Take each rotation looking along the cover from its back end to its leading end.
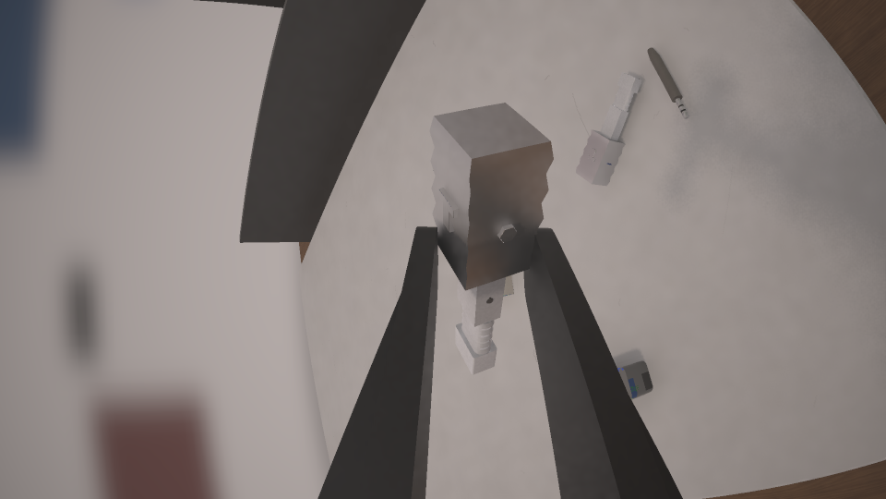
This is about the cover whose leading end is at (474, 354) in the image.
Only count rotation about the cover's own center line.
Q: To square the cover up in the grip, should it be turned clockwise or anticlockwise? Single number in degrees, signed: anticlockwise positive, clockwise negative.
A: -24.2
